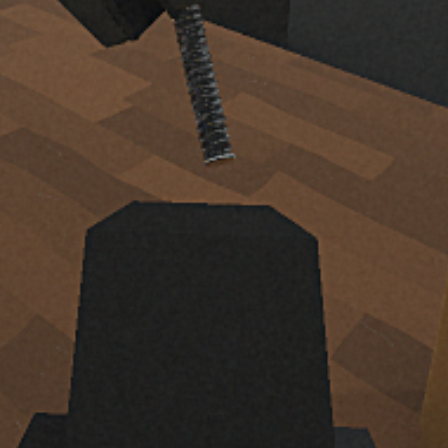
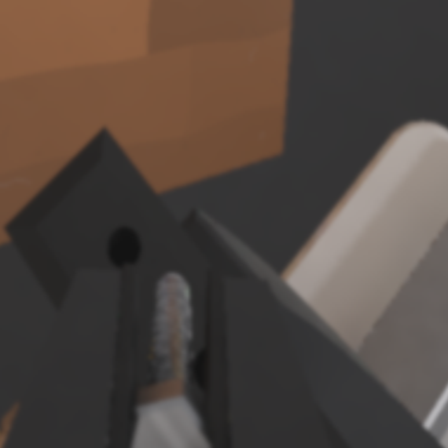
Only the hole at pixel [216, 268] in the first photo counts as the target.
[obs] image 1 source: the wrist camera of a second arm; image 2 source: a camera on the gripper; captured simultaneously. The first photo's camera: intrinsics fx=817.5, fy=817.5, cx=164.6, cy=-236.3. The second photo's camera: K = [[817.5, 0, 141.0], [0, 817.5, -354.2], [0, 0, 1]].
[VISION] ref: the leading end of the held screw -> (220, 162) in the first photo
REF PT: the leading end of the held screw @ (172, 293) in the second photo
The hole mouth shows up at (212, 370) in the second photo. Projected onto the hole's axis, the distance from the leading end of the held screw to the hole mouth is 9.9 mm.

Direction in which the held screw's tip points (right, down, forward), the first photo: [0.20, 0.79, -0.58]
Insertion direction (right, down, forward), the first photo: [-0.04, 0.69, -0.72]
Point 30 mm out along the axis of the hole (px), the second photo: (251, 383)
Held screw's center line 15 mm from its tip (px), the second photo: (170, 366)
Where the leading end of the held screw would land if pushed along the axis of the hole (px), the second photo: (167, 298)
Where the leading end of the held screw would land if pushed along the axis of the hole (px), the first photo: (221, 293)

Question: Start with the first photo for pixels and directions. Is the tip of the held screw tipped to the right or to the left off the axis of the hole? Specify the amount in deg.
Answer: Right, 14°

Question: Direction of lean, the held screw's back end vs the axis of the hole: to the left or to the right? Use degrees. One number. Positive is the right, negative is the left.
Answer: -14

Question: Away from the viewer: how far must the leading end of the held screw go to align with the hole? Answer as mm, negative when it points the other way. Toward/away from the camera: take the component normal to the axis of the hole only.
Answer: -6.4

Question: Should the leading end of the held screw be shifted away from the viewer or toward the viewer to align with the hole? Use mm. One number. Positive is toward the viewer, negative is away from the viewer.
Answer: +6.4

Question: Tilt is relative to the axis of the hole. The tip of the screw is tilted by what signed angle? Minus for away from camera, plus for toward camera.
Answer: -11°

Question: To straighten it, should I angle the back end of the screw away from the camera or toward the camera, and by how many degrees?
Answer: Away from the camera, 11 degrees
